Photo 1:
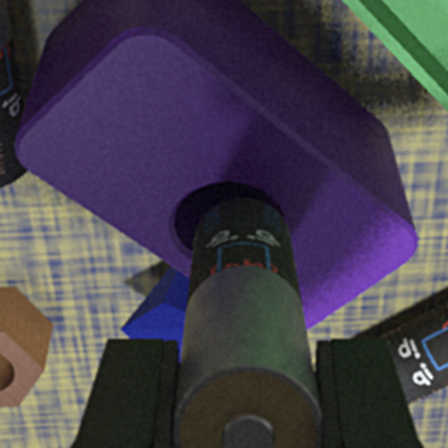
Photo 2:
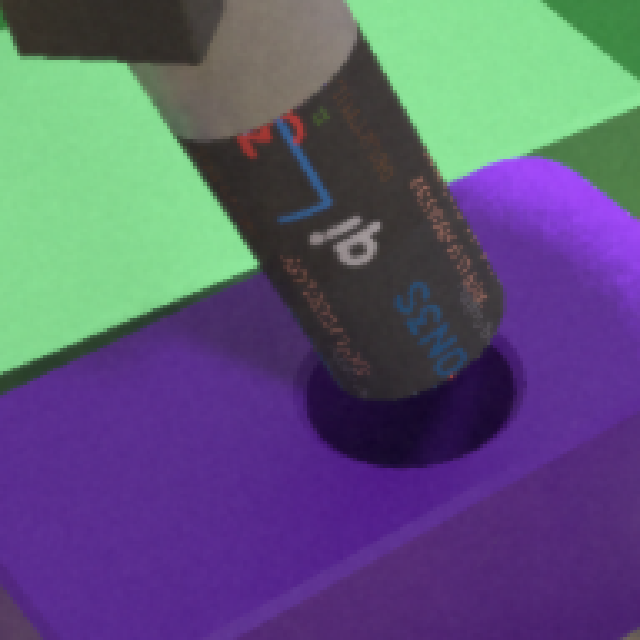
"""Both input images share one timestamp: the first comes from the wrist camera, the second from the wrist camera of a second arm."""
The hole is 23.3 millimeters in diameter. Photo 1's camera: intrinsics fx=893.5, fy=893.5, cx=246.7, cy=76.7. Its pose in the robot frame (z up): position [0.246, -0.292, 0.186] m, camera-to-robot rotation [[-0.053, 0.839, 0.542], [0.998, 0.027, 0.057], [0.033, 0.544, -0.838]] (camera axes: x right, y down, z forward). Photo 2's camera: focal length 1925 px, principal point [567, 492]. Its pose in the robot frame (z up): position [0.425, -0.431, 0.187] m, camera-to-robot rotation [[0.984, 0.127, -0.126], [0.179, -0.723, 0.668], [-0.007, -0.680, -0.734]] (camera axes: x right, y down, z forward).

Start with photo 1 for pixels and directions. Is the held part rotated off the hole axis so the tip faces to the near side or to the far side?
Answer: Far side

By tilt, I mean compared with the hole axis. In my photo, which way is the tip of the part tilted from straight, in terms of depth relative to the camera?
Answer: Away from the camera
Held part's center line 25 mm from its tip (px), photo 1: [244, 294]
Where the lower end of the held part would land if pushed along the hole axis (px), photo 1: [241, 228]
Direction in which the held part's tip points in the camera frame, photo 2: [0.37, 0.65, 0.66]
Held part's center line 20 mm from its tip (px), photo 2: [335, 195]
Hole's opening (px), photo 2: [409, 384]
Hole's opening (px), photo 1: [226, 226]
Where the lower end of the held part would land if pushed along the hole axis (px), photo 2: [421, 364]
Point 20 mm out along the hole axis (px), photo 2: [396, 244]

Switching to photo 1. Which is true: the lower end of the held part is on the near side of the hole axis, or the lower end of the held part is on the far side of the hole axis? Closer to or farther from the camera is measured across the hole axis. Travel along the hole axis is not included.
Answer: Far side

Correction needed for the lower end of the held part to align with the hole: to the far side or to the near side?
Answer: Near side
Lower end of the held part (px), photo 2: [418, 332]
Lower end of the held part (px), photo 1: [242, 243]
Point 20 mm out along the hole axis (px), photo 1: [228, 294]

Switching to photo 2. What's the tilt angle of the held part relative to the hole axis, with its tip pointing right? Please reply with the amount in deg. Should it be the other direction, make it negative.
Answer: 21

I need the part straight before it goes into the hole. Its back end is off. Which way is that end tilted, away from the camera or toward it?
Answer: Away from the camera.

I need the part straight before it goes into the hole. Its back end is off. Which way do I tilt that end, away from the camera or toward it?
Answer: Toward the camera.
